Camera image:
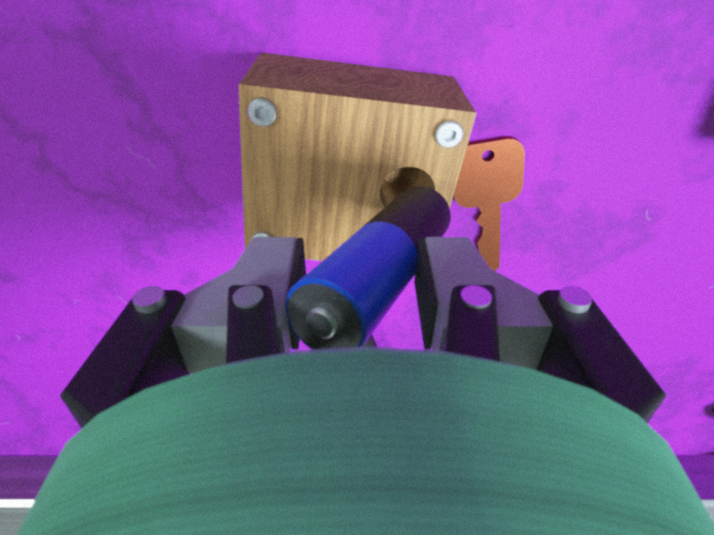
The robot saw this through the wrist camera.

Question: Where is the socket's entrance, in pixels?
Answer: (407, 192)
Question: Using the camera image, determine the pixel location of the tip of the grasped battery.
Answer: (422, 214)
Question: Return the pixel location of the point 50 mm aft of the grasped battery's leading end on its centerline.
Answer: (323, 321)
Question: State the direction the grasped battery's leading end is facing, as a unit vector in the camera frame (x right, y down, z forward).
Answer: [0.42, -0.42, 0.81]
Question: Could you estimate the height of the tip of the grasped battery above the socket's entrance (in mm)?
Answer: 12.6 mm
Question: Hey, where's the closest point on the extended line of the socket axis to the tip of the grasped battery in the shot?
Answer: (412, 217)
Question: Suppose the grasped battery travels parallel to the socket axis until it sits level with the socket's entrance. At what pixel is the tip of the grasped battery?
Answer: (416, 189)
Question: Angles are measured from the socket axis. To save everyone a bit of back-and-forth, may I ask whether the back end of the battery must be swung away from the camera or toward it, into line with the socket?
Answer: Away
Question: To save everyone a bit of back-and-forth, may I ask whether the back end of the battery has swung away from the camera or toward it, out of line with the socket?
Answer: Toward
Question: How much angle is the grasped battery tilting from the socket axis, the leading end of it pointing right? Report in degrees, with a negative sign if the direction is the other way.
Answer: 22
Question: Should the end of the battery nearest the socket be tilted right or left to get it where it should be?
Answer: left
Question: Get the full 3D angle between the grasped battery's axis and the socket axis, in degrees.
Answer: 27°
